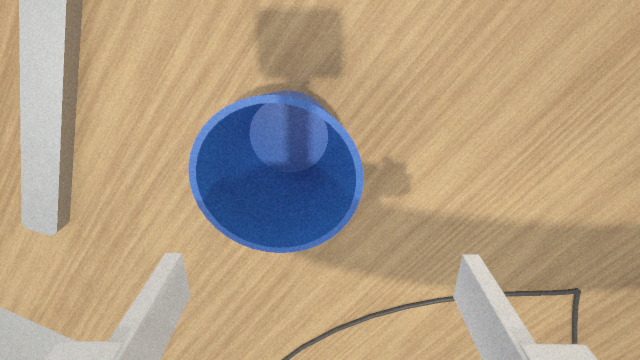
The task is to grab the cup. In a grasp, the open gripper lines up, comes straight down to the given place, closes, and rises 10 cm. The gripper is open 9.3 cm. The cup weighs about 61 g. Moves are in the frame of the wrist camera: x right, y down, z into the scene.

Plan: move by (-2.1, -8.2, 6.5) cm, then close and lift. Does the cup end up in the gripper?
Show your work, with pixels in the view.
Open fingertips: (195, 87) and (369, 87)
Their height above the table: 3.7 cm
Way in: clear.
The fingers overlap it by 3.7 cm from their tips.
They meet a corner or a slope.
That's too steep for friction to hold.
Answer: No
